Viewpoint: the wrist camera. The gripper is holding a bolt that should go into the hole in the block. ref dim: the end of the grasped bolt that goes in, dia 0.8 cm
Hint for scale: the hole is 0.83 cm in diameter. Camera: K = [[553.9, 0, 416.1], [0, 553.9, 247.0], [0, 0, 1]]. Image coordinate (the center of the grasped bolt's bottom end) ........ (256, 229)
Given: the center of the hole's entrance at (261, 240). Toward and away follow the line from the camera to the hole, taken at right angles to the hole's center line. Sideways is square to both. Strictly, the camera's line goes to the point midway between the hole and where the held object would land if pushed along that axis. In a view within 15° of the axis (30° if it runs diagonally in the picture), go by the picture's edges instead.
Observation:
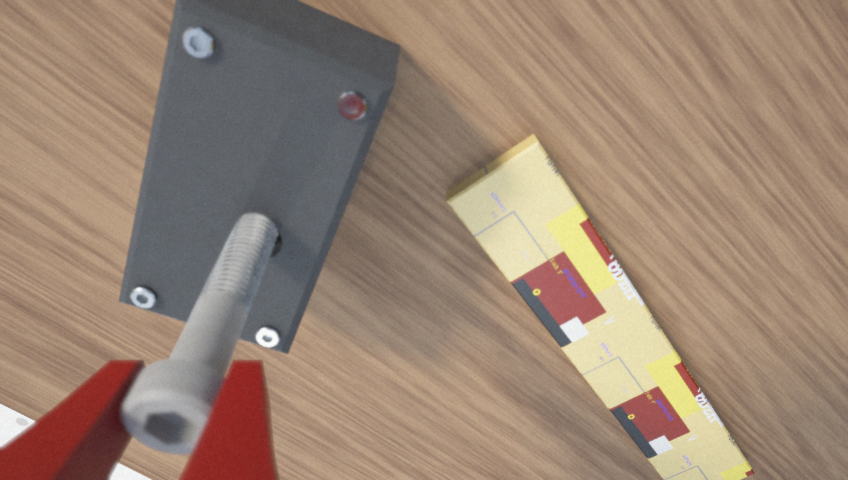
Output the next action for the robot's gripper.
Swing the bolt's rear end 3 degrees left and 5 degrees toward the camera, pivoting on its tip. Move the bolt 1.6 mm right and 2.7 mm away from the camera. Then guide it straight in.
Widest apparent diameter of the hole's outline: 44 px
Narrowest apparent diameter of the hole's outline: 36 px
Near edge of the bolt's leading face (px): (264, 215)
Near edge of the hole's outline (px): (269, 224)
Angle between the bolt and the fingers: 6 degrees
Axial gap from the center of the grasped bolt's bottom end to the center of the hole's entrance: 1.4 mm
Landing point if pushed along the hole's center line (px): (258, 226)
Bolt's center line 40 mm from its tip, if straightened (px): (177, 375)
